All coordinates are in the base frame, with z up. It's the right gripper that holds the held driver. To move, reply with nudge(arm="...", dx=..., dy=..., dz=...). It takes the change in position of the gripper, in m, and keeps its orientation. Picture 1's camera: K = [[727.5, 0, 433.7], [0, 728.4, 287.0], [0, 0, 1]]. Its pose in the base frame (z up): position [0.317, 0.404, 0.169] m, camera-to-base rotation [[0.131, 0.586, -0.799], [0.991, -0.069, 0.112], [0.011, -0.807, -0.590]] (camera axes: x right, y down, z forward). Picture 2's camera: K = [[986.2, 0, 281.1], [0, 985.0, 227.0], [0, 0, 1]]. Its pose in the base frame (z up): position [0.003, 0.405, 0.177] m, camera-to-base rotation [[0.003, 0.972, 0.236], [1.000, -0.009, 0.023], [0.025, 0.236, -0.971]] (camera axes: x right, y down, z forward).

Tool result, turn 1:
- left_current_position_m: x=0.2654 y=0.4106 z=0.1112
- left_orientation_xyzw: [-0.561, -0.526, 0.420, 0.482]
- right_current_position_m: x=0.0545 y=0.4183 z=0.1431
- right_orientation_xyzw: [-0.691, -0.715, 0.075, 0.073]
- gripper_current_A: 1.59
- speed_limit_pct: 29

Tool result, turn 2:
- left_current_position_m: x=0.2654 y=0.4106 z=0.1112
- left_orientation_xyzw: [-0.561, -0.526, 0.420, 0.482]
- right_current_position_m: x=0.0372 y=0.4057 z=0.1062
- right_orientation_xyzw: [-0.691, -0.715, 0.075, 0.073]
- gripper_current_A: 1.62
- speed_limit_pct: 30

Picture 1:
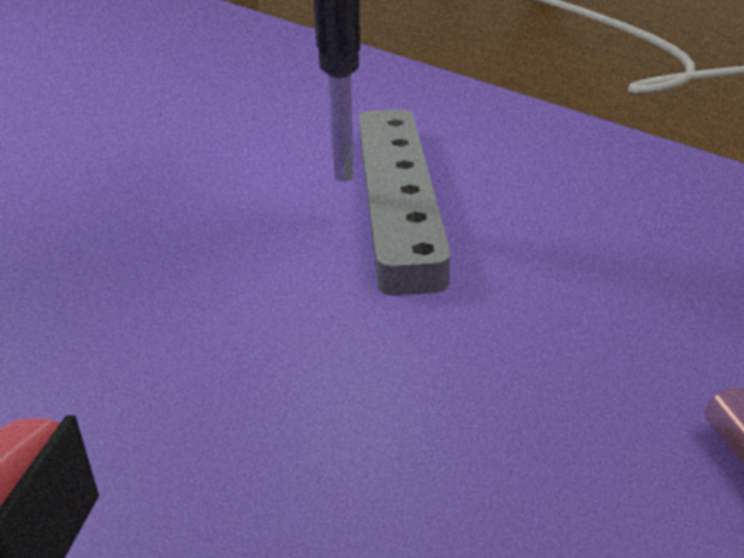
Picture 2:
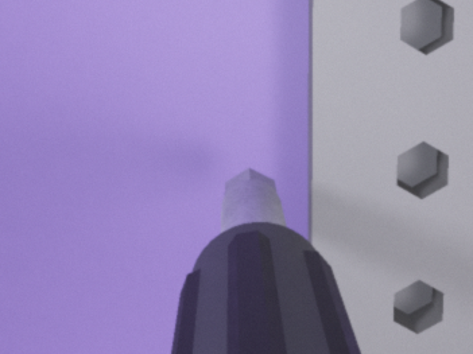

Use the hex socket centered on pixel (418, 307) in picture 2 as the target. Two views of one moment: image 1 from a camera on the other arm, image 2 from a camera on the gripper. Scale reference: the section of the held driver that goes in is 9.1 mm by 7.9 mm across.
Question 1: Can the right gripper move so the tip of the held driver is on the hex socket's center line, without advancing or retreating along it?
nudge(arm="right", dx=0.0220, dy=0.0289, dz=0.0000)
